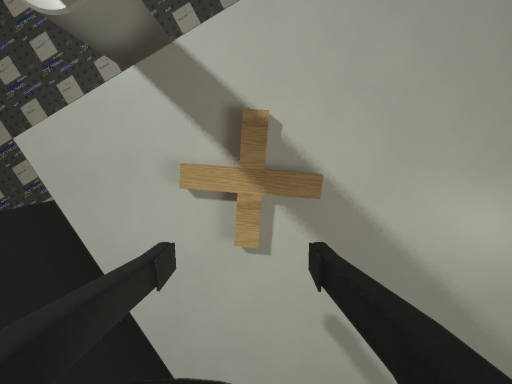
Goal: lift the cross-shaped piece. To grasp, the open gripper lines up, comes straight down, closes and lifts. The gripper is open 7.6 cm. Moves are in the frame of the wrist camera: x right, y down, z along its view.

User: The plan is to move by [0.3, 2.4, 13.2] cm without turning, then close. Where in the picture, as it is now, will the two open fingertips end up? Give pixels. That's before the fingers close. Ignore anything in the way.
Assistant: [217, 244] and [284, 244]

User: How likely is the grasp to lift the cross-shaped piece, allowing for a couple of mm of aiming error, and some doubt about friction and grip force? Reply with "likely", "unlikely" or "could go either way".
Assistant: likely
